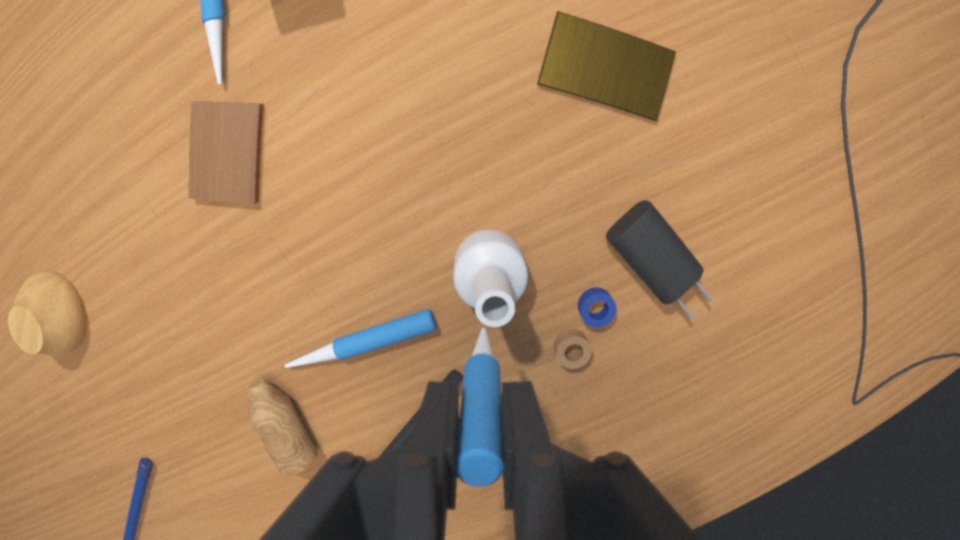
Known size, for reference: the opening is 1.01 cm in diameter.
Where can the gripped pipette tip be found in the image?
(483, 330)
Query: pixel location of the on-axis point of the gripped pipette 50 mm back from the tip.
(481, 399)
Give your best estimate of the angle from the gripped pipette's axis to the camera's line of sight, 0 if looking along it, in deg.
23 degrees
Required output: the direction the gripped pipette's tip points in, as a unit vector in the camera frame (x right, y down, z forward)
[0.02, -0.29, 0.96]
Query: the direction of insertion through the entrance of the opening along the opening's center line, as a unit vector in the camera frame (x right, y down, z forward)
[-0.02, -0.30, 0.95]
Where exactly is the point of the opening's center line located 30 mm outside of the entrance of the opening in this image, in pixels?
(499, 342)
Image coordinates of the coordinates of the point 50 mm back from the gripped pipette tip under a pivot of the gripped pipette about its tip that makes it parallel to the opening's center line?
(489, 401)
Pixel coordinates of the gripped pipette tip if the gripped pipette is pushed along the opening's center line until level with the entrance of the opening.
(483, 322)
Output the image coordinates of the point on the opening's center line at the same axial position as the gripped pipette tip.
(496, 316)
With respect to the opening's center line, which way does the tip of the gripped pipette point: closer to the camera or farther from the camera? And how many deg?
farther, 1 degree
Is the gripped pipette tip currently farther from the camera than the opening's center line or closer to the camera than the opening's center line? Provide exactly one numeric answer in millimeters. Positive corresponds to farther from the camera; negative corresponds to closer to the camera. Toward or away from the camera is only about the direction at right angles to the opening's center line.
5.0
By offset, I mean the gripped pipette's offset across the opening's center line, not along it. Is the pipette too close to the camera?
No.
